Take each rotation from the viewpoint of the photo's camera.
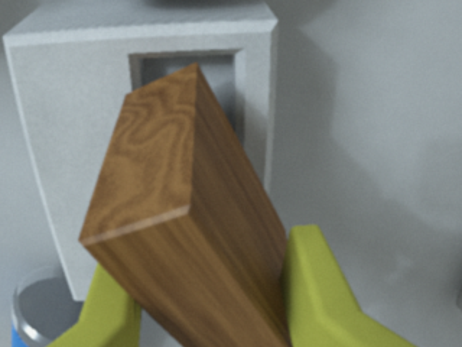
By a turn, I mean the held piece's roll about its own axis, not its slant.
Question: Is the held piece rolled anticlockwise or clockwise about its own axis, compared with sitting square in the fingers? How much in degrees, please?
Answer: 28° anticlockwise
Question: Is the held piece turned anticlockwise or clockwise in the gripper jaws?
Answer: Anticlockwise
